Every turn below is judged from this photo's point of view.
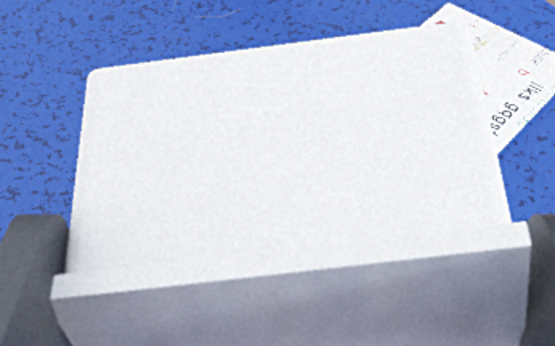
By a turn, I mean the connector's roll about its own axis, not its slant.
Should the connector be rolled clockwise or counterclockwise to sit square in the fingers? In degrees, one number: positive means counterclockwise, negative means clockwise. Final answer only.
-7.9
